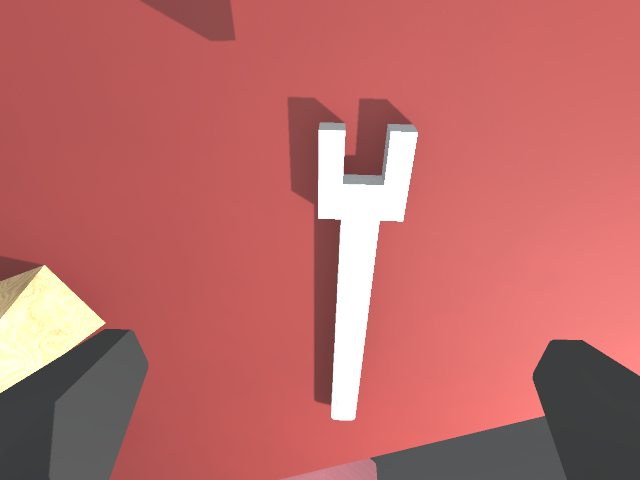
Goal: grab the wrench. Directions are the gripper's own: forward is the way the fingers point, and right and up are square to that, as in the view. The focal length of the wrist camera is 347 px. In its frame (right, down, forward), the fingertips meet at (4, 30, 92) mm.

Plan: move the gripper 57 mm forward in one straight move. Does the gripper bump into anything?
No.
